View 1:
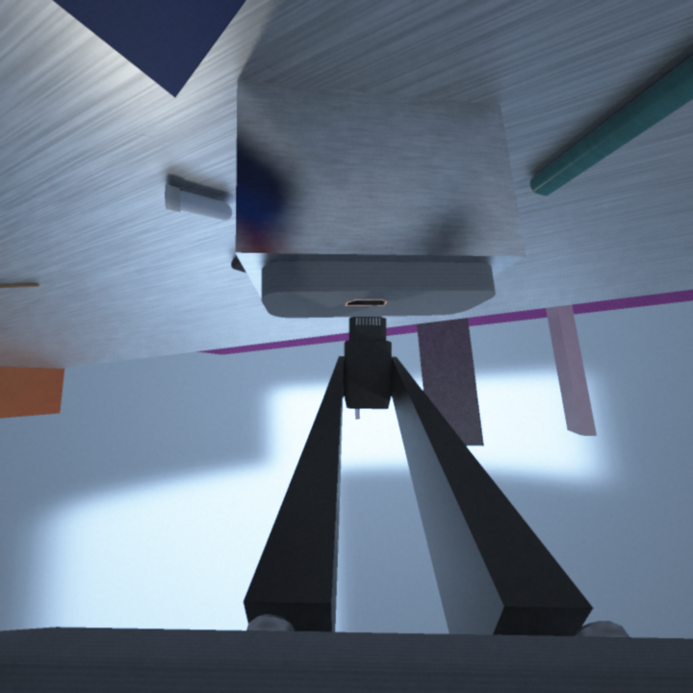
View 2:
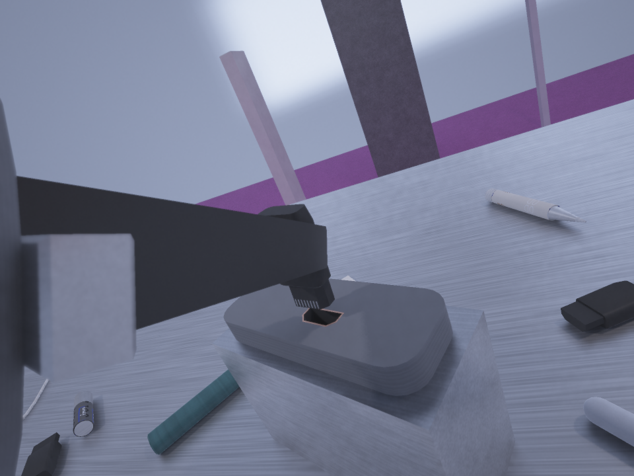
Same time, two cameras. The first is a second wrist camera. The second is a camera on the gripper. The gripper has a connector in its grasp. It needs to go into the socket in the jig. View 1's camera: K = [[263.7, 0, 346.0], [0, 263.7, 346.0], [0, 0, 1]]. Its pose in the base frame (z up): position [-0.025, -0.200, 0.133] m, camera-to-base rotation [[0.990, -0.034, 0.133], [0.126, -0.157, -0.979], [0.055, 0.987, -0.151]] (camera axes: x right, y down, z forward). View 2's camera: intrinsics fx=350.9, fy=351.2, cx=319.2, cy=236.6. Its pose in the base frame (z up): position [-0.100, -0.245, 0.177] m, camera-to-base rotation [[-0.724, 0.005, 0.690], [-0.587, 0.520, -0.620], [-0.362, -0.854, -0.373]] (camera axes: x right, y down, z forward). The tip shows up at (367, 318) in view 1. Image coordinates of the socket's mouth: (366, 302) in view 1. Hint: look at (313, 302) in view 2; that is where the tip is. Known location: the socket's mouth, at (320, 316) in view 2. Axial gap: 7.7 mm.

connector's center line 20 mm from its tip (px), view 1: (367, 359)
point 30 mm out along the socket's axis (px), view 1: (370, 364)
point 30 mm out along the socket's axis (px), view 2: (292, 257)
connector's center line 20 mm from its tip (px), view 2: (298, 261)
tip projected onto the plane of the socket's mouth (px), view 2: (319, 317)
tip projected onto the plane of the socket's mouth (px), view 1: (366, 302)
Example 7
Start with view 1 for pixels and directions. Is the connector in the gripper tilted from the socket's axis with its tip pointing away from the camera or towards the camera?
towards
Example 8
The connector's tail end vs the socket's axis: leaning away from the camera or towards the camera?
away
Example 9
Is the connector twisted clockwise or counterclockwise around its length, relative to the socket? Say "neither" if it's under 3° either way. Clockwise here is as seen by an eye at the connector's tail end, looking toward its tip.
counterclockwise
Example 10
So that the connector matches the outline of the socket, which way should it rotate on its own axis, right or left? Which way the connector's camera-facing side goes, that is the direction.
right
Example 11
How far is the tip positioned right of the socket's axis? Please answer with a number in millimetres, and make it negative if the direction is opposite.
0
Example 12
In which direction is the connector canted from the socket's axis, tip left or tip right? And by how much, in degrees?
right, 4°
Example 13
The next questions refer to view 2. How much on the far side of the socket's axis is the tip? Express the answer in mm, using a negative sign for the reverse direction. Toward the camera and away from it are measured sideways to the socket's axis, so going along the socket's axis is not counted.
0
